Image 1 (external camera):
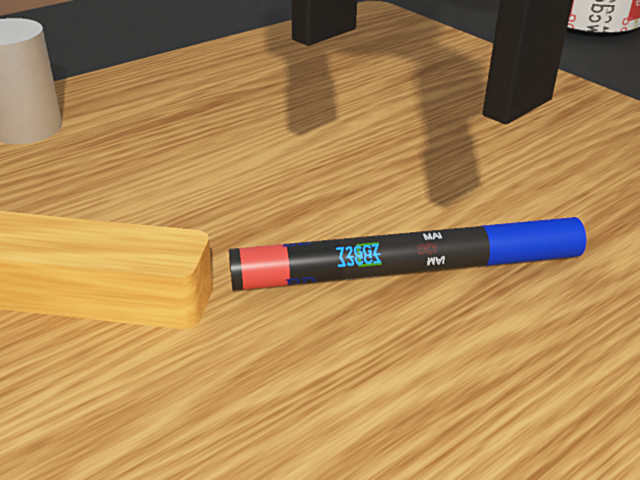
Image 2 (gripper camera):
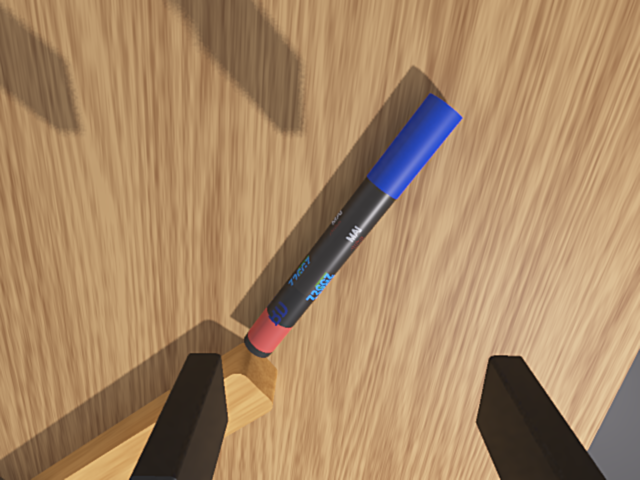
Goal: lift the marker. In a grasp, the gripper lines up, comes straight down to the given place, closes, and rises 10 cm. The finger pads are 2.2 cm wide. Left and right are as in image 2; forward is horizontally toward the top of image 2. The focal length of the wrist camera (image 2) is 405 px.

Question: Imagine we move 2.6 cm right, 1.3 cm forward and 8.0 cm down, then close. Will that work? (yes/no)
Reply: no

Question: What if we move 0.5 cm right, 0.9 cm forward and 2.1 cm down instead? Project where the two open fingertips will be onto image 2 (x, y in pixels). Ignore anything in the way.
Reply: (253, 317) and (476, 318)
